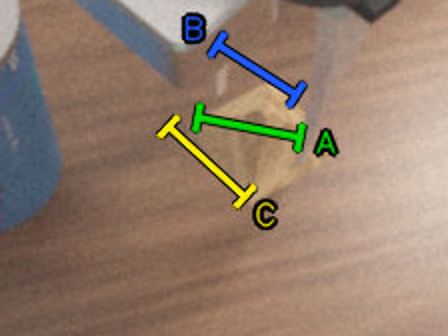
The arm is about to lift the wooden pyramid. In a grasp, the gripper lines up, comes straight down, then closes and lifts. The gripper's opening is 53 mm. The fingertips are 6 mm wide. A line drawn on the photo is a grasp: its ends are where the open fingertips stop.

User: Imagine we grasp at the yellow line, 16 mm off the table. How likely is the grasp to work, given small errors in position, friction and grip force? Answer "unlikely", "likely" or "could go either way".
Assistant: unlikely
